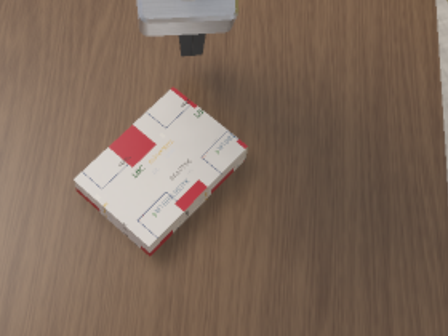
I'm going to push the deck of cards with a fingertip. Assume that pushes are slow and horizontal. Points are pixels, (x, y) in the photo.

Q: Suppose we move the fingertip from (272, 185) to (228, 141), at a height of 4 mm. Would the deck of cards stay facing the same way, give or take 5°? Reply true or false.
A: false
